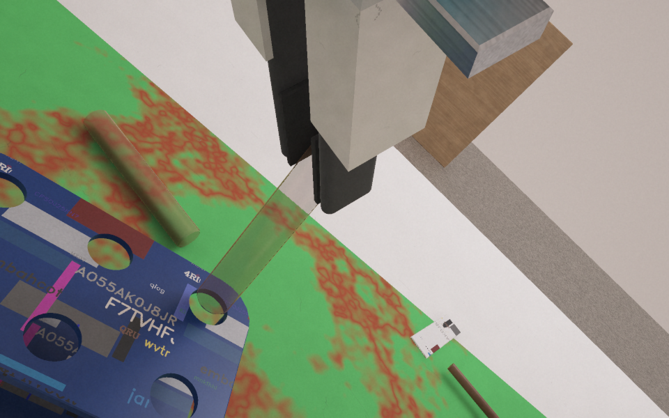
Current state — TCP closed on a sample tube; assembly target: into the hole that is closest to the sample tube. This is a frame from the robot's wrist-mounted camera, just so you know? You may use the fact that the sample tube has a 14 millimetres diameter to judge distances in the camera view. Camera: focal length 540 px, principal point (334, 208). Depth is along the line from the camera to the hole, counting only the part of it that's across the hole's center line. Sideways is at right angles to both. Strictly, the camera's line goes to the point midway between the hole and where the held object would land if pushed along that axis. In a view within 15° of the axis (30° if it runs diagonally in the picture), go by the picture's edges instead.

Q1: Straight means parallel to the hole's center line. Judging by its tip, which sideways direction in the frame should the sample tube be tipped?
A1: Left
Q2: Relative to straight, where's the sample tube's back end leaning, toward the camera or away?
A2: It's leaning away from the camera.
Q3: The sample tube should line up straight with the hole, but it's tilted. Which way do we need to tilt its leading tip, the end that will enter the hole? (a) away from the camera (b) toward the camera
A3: a
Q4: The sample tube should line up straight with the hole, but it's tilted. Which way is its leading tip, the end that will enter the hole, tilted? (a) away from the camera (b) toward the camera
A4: b
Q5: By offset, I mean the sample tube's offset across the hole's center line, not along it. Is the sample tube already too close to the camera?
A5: Yes
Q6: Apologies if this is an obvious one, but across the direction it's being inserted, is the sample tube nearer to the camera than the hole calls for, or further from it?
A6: nearer
